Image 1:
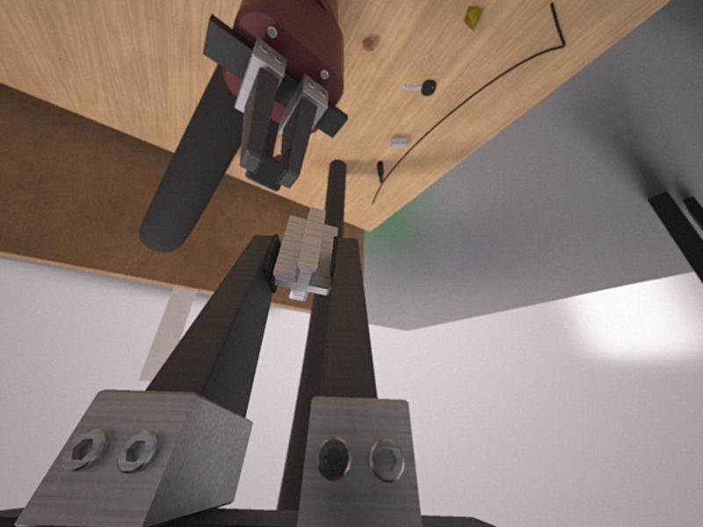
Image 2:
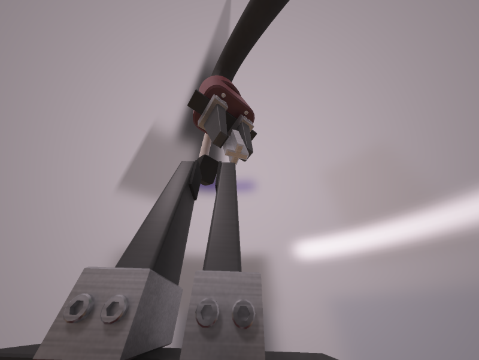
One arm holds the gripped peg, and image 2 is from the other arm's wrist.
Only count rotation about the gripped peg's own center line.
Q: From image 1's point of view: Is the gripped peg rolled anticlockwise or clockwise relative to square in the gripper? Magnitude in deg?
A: 17.6° clockwise

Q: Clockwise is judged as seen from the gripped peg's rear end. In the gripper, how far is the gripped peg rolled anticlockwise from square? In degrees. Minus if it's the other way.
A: -17.6

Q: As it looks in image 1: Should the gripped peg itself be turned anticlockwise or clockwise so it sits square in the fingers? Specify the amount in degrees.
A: 17.6° anticlockwise
